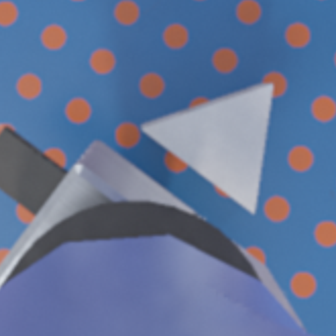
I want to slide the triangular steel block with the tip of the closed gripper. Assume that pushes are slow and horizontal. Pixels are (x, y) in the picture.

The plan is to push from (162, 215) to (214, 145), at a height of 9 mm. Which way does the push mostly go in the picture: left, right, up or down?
up

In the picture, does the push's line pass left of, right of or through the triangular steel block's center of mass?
Through it

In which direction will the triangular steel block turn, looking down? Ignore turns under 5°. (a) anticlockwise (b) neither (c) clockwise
b
